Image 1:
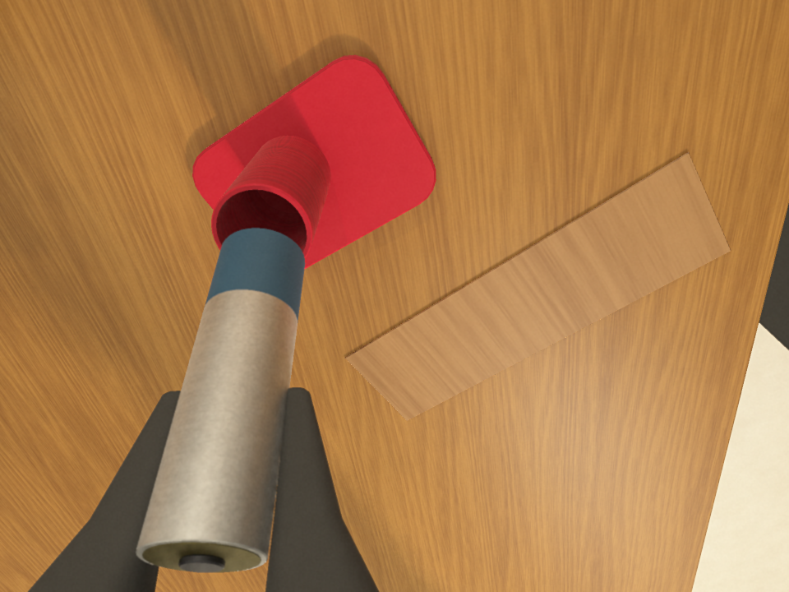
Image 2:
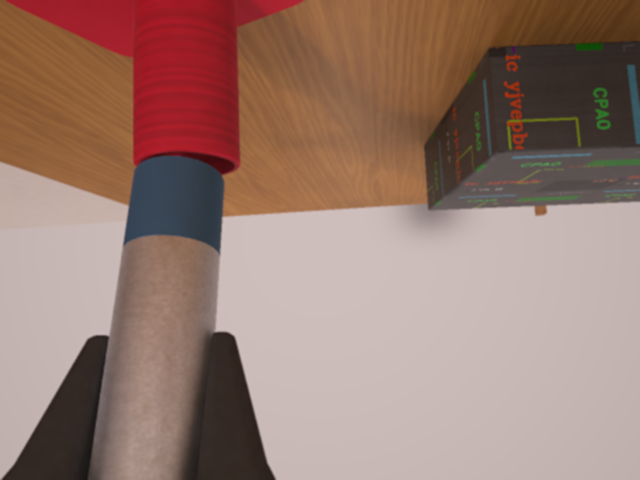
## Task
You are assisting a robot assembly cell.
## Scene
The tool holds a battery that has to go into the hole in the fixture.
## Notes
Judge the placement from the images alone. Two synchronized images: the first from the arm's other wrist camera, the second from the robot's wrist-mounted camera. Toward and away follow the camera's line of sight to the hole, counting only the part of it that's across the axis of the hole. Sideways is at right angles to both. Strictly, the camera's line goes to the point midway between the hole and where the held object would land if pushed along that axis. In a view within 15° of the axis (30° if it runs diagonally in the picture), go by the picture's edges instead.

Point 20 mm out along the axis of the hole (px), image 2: (189, 245)
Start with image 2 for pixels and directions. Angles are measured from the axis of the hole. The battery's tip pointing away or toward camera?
away
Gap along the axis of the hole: 4.5 mm
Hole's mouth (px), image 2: (188, 166)
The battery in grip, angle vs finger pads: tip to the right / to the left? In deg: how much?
0 degrees
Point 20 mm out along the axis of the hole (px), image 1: (242, 270)
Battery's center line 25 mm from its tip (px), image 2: (169, 277)
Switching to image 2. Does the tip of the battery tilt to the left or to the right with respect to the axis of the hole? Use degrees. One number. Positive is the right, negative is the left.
+5
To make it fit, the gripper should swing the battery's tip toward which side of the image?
Left
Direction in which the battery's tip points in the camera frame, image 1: [-0.02, -0.76, 0.65]
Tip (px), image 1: (263, 257)
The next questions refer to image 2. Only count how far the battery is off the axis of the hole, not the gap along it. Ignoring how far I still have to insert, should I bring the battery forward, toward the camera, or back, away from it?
I should bring it back.
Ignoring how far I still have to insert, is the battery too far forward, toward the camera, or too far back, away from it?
It's too far forward.
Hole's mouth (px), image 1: (261, 232)
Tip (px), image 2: (180, 179)
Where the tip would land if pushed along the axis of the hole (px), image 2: (179, 161)
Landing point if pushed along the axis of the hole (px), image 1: (267, 249)
